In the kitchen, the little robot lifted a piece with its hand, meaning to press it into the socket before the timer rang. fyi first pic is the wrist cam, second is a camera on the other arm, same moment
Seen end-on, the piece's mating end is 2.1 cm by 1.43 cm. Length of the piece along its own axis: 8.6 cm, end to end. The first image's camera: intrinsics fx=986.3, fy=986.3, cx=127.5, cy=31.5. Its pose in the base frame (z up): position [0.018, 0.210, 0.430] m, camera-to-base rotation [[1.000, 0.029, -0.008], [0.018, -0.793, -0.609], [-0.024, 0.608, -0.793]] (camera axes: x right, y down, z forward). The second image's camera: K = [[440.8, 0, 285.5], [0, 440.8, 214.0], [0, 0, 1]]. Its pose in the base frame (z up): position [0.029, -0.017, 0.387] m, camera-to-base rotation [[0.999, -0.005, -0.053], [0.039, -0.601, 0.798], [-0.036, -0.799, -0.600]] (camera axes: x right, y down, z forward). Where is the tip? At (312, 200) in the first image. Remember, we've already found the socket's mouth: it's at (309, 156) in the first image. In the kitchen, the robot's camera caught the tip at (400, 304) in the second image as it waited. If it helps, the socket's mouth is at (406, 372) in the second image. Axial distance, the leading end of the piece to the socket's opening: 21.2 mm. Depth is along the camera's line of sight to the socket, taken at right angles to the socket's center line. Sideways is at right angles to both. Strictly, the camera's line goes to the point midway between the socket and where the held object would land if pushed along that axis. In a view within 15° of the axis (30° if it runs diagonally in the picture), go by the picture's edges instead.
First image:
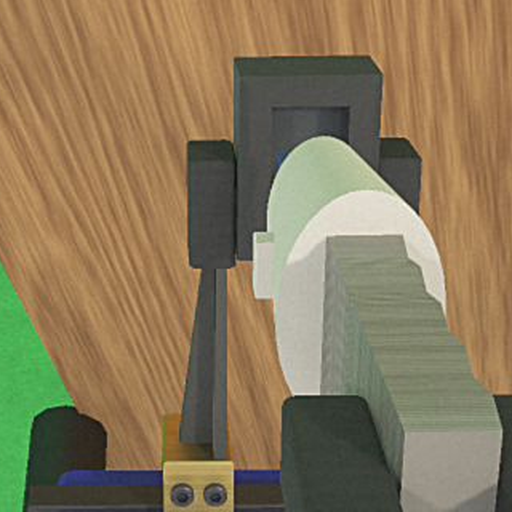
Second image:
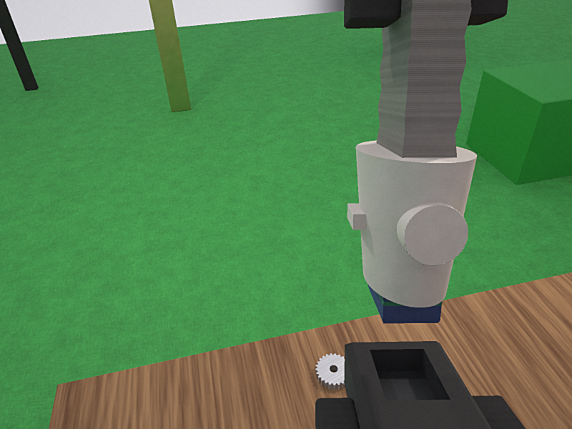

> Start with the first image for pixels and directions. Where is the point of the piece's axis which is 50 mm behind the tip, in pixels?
(372, 347)
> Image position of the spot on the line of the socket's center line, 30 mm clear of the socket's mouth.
(335, 220)
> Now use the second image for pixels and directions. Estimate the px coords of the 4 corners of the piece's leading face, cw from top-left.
(369, 289), (415, 288), (437, 323), (383, 323)
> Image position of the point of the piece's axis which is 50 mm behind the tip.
(413, 116)
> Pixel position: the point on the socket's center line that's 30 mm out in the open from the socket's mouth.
(412, 274)
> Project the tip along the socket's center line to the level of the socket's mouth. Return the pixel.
(396, 372)
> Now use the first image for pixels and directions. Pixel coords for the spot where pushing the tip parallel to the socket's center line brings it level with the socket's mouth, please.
(296, 157)
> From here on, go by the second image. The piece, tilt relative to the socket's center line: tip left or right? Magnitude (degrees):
left, 1 degree
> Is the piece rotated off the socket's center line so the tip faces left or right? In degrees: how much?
left, 1 degree
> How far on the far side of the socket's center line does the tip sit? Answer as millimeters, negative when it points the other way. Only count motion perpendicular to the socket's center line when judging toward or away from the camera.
-0.8
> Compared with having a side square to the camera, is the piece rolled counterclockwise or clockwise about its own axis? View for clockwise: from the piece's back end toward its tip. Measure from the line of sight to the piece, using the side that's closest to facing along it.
counterclockwise
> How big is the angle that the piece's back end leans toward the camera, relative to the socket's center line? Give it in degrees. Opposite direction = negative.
0
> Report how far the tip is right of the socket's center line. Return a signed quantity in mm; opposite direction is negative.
-2.6
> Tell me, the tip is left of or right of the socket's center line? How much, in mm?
left, 2.6 mm
